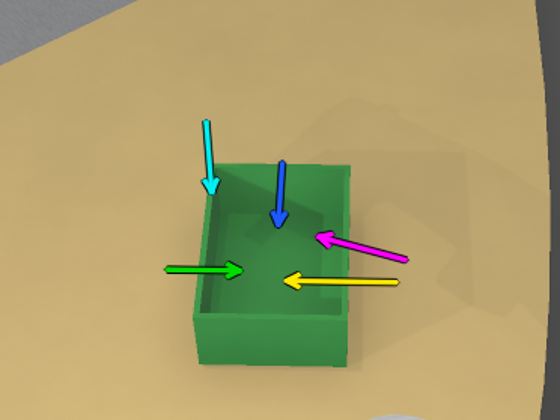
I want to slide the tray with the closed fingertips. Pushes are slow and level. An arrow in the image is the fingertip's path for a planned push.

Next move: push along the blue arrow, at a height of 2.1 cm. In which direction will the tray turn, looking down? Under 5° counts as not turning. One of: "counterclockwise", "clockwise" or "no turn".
no turn
